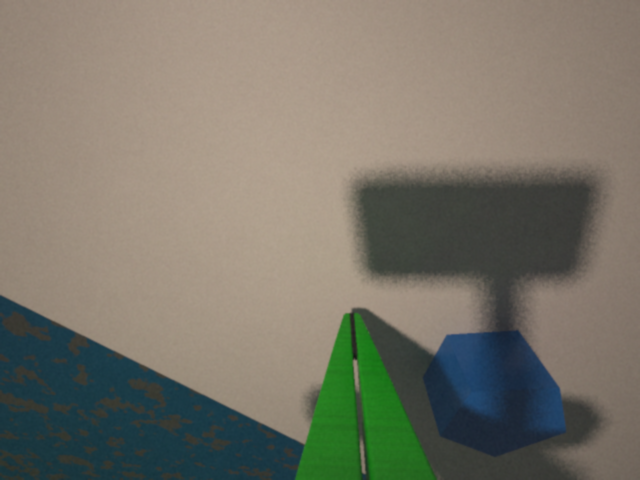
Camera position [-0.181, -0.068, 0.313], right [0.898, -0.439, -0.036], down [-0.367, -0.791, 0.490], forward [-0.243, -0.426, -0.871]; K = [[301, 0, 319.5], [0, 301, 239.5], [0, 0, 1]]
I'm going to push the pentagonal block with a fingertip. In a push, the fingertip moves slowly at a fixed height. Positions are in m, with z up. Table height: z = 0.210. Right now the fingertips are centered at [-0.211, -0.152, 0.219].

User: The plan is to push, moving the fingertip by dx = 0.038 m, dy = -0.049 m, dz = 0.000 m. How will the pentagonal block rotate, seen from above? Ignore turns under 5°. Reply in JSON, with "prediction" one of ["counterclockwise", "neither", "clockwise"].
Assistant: {"prediction": "clockwise"}

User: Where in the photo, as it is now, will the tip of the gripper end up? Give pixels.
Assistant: [471, 363]
